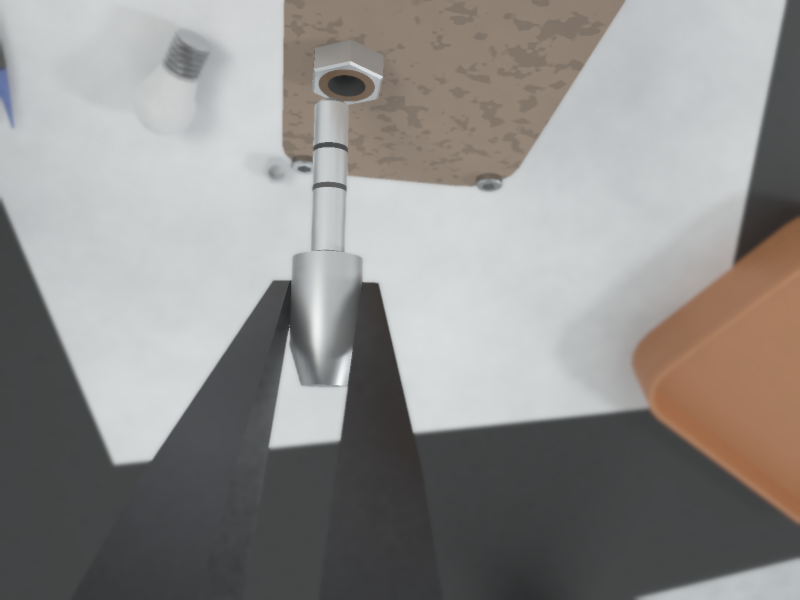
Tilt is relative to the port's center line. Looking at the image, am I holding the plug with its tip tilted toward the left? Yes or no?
Yes
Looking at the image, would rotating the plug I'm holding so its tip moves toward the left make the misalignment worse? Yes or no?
Yes
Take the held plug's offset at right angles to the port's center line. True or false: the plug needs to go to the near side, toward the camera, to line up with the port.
True
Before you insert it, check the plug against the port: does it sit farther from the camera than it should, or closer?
Farther
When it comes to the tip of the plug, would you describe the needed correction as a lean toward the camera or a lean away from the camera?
Away
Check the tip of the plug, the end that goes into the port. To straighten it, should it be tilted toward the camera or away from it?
Away from it
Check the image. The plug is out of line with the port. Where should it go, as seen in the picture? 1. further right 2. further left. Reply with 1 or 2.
1
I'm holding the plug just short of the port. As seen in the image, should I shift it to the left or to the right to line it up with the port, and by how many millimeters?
To the right, 2.6 mm
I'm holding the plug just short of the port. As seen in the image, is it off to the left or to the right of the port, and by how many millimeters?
To the left, 2.6 mm
